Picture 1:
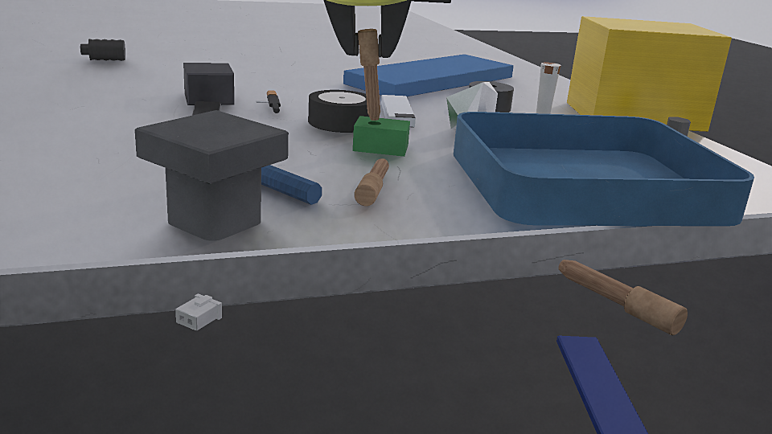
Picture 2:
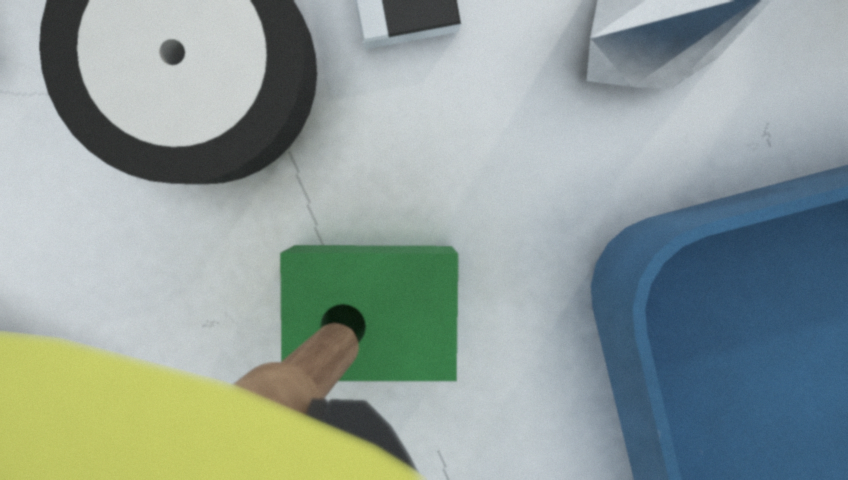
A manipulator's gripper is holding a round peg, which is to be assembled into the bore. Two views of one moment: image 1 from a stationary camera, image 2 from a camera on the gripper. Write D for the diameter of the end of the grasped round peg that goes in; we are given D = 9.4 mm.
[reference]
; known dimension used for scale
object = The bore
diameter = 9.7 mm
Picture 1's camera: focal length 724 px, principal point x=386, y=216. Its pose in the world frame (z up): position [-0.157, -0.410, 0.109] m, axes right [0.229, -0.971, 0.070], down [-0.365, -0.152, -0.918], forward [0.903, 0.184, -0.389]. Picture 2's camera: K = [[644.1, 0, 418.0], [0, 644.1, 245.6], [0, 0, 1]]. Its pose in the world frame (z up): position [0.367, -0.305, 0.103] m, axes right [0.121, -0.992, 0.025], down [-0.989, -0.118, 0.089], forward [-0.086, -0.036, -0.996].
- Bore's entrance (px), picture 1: x=374, y=123
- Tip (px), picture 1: x=374, y=119
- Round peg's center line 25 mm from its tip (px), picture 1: x=371, y=84
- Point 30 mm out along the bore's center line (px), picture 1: x=377, y=81
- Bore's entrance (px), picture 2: x=343, y=326
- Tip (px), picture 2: x=342, y=339
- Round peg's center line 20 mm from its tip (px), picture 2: x=315, y=367
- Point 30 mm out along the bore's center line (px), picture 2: x=326, y=365
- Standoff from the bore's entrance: 3.3 mm
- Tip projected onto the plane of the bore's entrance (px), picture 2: x=343, y=336
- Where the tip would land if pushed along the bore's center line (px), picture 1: x=374, y=123

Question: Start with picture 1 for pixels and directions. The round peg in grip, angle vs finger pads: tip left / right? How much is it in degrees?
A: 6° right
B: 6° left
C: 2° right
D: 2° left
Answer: A

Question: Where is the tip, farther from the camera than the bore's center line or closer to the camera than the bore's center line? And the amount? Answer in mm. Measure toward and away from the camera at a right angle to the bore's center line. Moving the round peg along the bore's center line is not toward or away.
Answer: 2.0 mm closer

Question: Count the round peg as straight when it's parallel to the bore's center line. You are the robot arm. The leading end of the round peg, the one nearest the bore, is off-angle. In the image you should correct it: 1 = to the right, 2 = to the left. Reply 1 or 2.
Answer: 2

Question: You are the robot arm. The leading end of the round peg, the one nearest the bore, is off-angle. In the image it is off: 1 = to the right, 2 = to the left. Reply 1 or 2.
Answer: 1

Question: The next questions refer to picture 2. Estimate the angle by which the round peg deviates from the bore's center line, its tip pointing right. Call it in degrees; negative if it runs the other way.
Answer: 8

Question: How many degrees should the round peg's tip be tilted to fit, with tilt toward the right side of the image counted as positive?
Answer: -8°
